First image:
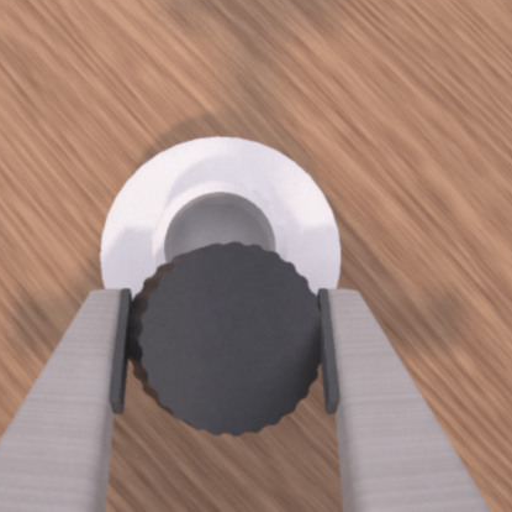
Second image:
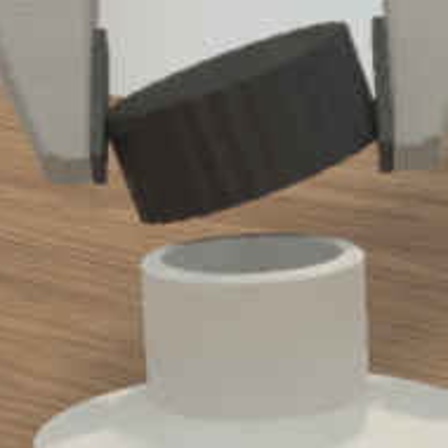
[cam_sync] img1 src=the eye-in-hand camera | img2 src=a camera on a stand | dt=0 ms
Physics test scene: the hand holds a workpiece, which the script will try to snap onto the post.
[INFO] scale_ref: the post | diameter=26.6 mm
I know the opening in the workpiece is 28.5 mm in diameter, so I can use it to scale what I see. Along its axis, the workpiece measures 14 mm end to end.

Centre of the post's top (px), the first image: (219, 247)
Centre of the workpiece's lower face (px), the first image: (212, 336)
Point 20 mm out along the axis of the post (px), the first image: (219, 236)
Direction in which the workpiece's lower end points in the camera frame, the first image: [-0.31, 0.18, 0.93]
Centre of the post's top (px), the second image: (252, 254)
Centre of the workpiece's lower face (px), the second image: (261, 173)
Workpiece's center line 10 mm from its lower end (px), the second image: (233, 97)
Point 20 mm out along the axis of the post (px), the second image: (244, 85)
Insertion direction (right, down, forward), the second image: [0.04, 0.94, 0.33]
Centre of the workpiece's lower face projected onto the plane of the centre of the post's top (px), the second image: (264, 226)
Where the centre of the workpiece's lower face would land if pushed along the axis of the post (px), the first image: (213, 334)
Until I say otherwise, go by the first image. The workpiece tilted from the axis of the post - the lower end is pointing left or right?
Left
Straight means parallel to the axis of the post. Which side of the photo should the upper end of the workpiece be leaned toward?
The left.
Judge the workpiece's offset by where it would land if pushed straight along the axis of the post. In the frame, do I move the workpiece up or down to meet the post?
up
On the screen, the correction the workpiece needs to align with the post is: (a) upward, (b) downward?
(a) upward
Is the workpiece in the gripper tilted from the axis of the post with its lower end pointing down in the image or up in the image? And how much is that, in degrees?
0.2° down
